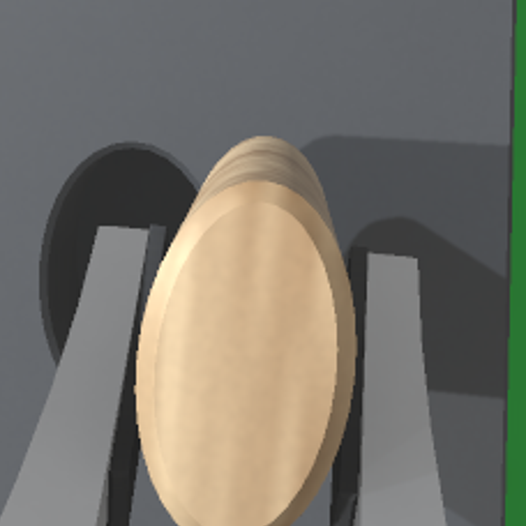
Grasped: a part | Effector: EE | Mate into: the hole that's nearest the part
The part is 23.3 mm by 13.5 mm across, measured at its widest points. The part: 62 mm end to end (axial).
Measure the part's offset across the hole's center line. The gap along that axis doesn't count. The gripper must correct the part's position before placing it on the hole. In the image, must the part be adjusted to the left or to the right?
To the left

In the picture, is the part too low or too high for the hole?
It's too high in the picture.

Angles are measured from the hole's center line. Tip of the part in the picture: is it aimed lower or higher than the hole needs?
lower

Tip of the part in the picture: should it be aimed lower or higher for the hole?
higher

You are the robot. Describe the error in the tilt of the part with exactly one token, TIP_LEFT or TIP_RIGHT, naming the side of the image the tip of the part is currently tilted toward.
TIP_LEFT

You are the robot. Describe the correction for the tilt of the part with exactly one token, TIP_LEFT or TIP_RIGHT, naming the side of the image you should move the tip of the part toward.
TIP_RIGHT

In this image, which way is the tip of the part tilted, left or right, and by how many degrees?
Left, 3 degrees

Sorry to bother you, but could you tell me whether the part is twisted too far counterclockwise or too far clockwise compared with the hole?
Clockwise

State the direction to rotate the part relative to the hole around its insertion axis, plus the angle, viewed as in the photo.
counterclockwise, 6°

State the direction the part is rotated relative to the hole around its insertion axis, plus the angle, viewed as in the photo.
clockwise, 6°
